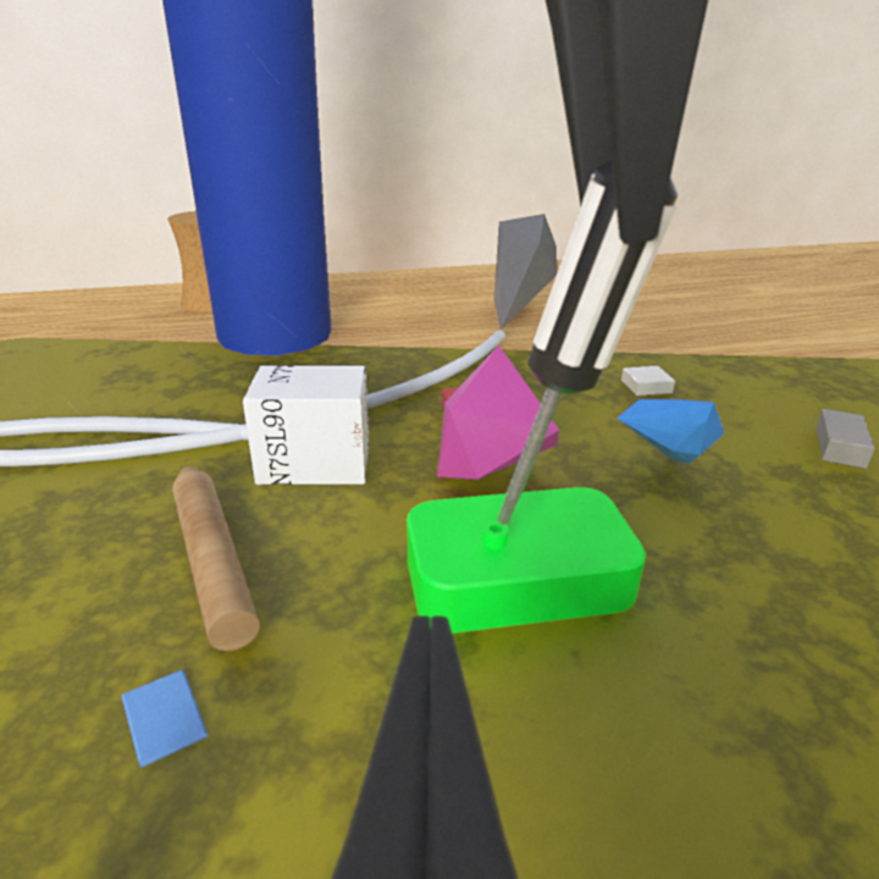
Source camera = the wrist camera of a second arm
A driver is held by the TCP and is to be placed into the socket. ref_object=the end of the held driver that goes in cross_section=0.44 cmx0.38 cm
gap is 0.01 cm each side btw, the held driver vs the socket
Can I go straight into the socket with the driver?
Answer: Not yet. Tilt the driver's top 13 deg left and 3 deg to the far side, pivoting on its tip. Move the driver 2 mm left and 5 mm to the far side. Then guide it straight in.
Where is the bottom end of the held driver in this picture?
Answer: [503, 521]
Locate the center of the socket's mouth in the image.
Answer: [496, 528]
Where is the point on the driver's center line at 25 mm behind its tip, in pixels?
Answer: [528, 458]
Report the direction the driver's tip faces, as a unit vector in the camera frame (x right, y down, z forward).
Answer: [-0.23, 0.80, 0.56]
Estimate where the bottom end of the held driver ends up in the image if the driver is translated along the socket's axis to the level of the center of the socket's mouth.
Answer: [501, 539]
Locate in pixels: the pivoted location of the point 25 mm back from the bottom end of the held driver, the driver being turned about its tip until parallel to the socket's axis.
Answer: [508, 452]
